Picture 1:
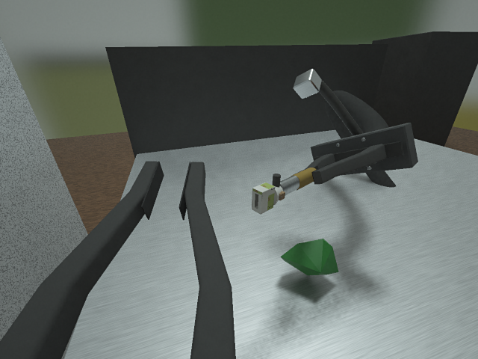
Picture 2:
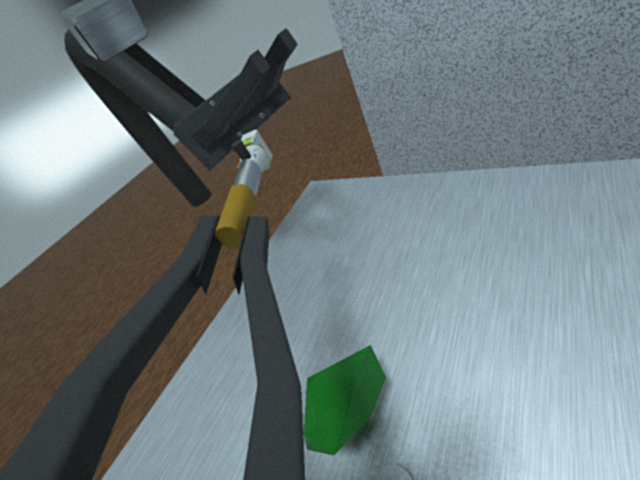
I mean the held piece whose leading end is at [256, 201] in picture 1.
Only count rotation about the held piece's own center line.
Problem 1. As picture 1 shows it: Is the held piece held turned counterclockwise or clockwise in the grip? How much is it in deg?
Clockwise, 24°

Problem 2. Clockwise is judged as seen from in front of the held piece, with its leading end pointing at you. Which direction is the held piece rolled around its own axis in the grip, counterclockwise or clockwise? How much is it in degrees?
Clockwise, 24°

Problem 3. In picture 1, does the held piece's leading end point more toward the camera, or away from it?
Toward

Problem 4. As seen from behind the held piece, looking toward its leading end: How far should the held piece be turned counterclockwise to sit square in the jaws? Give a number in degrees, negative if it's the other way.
-24
